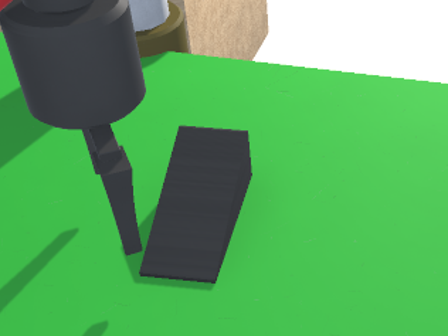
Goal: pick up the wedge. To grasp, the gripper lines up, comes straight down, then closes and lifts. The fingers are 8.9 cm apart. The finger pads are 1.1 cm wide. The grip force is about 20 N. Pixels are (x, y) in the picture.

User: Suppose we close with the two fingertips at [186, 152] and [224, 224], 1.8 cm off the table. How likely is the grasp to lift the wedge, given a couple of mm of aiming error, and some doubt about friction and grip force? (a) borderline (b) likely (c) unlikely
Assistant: c
